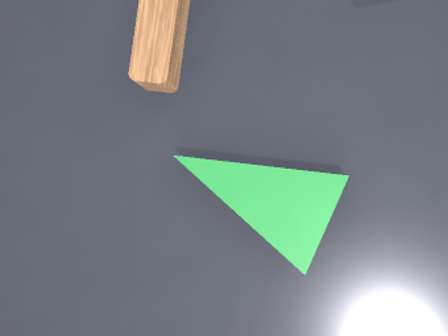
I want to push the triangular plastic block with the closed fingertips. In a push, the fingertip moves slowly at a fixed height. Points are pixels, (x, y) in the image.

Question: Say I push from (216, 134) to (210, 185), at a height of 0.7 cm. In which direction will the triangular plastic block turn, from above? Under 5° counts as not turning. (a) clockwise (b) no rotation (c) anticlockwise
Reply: c
